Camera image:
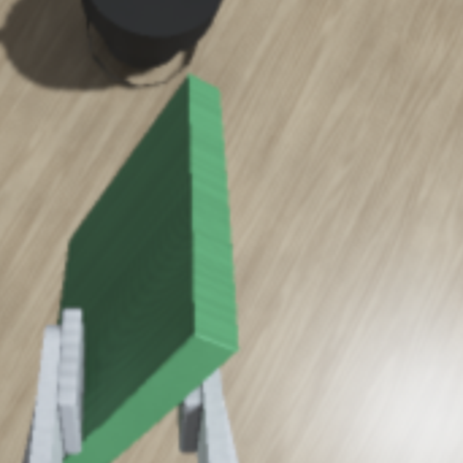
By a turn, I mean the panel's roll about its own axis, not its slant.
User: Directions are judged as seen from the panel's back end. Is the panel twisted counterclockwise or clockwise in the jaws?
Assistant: Clockwise
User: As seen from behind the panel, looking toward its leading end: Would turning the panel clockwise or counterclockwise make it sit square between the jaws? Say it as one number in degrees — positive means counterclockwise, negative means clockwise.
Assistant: +29
